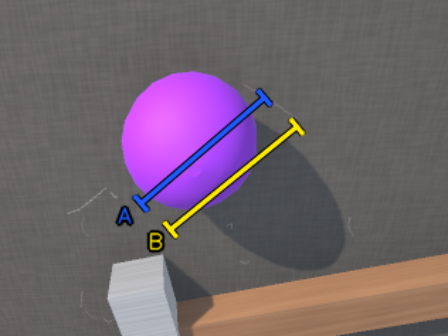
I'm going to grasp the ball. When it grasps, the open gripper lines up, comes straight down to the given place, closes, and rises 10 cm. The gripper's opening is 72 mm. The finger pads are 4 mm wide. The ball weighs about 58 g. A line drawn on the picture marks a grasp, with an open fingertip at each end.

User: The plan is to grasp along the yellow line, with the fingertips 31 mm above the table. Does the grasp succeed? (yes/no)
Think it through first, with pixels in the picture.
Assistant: Open fingertips: (170, 229) and (296, 126)
Way in: clear.
The fingers overlap it by 15 mm from their tips.
They meet a corner or a slope.
That's too steep for friction to hold.
Answer: no
